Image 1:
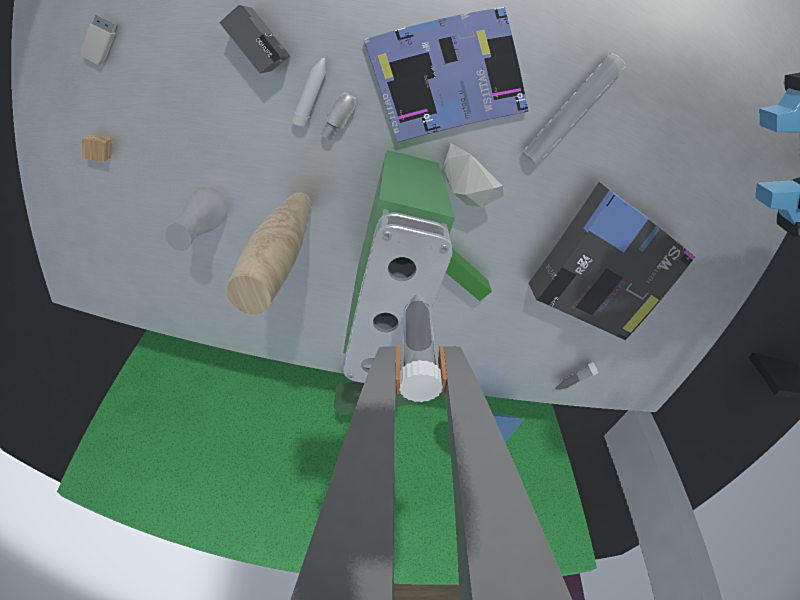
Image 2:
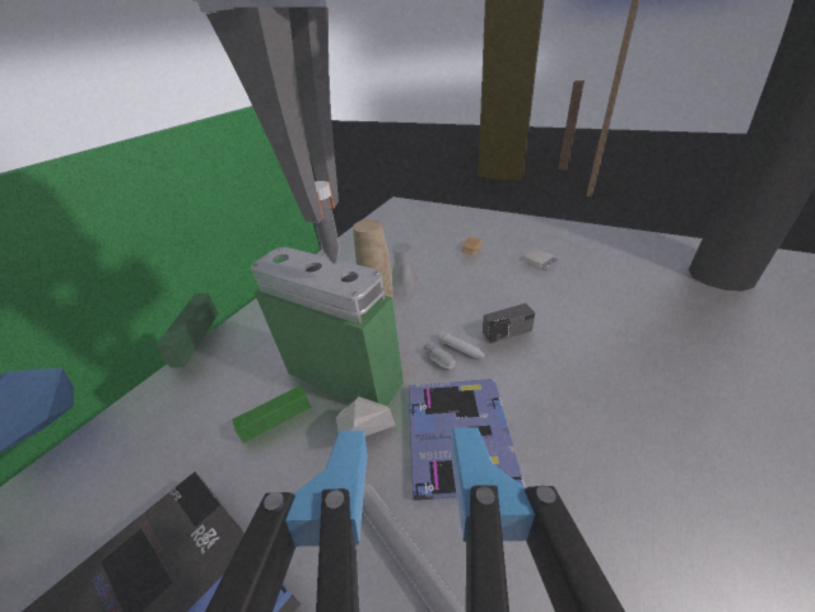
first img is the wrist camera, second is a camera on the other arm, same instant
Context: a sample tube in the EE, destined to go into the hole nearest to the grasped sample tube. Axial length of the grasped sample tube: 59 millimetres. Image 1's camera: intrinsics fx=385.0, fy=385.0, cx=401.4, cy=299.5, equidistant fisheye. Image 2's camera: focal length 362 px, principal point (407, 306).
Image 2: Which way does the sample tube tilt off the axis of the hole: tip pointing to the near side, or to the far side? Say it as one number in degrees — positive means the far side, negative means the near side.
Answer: 0
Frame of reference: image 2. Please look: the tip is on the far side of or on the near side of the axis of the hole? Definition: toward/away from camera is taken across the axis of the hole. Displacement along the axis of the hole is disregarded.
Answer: Near side
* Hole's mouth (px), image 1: (402, 269)
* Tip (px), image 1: (416, 296)
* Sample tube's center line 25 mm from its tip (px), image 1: (418, 329)
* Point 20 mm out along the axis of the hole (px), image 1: (402, 291)
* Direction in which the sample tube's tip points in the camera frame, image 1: [0.00, -0.60, 0.80]
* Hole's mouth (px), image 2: (349, 276)
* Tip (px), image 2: (334, 263)
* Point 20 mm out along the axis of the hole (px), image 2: (344, 254)
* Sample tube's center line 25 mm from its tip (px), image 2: (327, 233)
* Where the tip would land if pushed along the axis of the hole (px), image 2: (338, 281)
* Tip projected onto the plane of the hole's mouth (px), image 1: (415, 278)
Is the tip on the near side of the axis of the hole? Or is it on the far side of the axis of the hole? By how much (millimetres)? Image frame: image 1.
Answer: 6.2 mm to the far side
